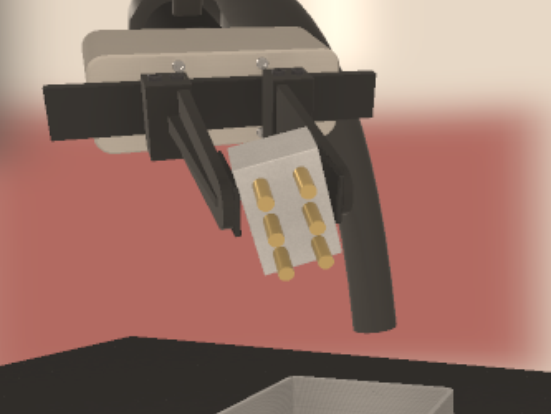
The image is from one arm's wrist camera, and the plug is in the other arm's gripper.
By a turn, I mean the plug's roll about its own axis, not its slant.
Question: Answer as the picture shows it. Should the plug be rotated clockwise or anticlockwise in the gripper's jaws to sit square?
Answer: Clockwise

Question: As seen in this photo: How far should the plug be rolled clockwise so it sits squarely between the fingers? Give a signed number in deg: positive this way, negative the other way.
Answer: 14

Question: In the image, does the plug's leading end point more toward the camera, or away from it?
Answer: Toward

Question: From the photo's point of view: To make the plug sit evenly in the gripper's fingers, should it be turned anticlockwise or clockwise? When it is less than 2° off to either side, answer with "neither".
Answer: Clockwise
